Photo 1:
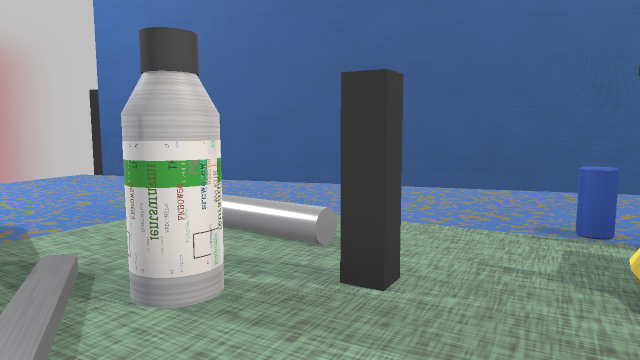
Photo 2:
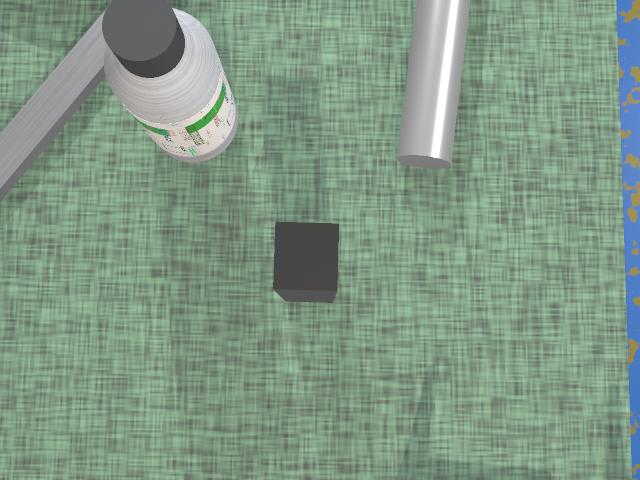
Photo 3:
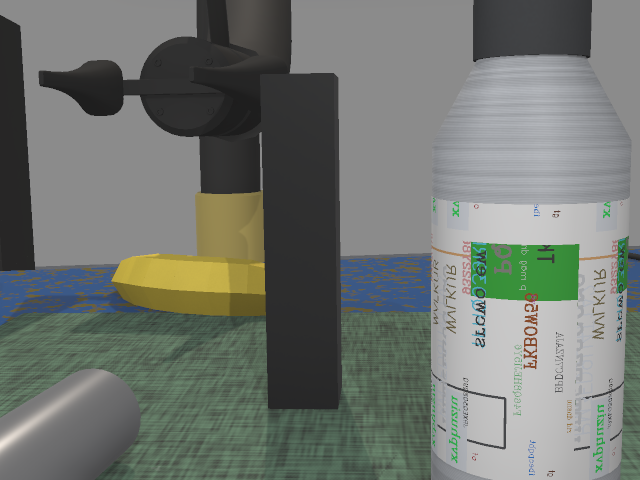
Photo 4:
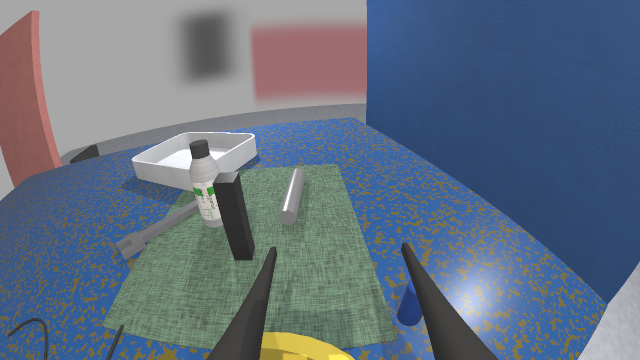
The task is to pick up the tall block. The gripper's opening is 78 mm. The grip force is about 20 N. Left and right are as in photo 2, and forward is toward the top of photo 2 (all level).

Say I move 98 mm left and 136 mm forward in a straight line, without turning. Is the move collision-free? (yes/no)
yes
